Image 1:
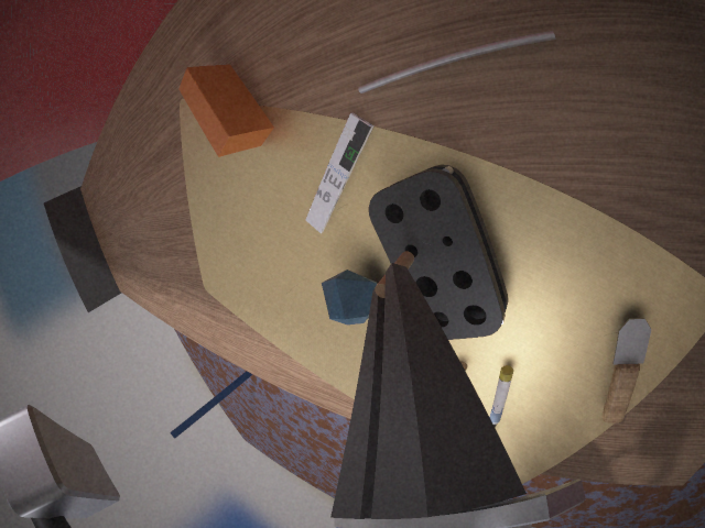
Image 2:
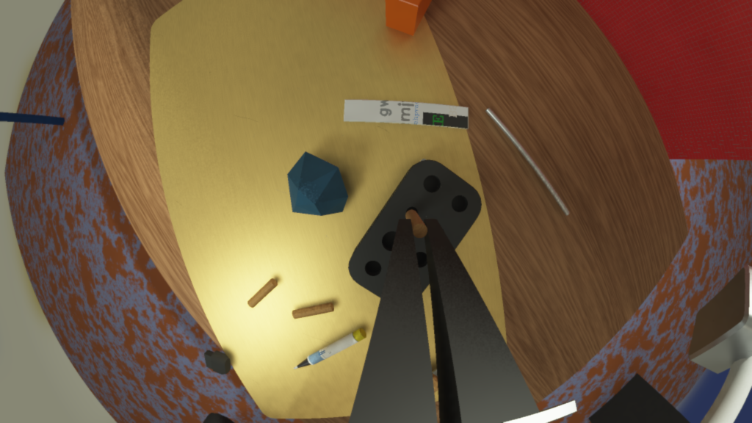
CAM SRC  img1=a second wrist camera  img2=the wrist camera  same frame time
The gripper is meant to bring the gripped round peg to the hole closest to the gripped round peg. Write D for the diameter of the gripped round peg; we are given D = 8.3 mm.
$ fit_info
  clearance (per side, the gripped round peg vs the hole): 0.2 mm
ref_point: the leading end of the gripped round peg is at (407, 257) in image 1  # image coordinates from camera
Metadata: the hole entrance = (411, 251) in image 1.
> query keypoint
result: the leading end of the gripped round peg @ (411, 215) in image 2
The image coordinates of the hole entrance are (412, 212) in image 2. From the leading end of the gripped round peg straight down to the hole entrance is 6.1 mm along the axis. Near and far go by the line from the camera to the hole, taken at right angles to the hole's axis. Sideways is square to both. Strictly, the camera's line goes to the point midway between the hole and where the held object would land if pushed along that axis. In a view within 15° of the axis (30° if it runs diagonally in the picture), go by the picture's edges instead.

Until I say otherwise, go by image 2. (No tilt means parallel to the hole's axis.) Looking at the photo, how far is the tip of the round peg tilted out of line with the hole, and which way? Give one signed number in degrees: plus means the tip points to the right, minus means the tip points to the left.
-3°
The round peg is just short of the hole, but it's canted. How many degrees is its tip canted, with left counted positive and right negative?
+3°
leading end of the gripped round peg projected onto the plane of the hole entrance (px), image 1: (411, 253)
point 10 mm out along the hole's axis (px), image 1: (404, 258)
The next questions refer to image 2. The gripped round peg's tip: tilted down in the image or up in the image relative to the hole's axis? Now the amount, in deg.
up, 5 degrees
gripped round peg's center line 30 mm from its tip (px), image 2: (418, 227)
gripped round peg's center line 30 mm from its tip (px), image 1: (388, 283)
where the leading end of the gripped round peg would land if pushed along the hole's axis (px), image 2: (410, 214)
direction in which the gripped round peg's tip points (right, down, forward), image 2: [0.00, -0.21, 0.98]
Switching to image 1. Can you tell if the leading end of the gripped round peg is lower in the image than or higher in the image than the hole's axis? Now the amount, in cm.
lower, 0.12 cm
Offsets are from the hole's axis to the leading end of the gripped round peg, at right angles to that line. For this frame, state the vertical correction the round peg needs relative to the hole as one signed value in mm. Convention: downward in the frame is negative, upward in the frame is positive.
+1.2 mm
